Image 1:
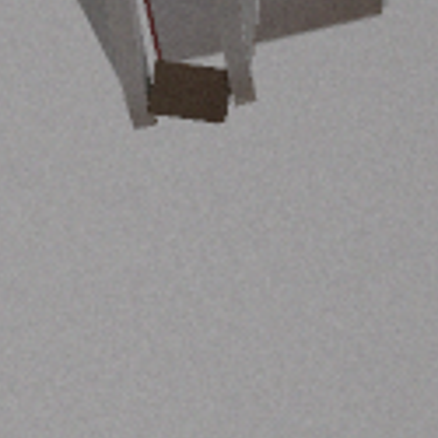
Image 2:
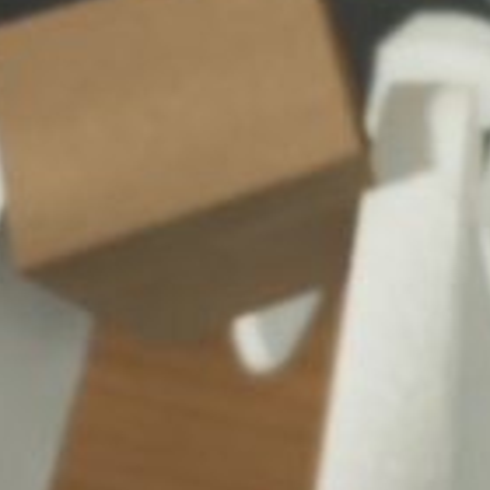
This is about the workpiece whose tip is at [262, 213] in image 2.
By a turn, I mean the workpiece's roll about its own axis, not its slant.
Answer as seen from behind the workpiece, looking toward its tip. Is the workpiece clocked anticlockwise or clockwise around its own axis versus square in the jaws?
Anticlockwise
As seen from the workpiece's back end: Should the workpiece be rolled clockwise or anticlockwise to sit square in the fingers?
Clockwise
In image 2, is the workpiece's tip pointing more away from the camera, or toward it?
Away
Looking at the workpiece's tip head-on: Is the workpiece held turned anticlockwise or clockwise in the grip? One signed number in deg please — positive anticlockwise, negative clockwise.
-21
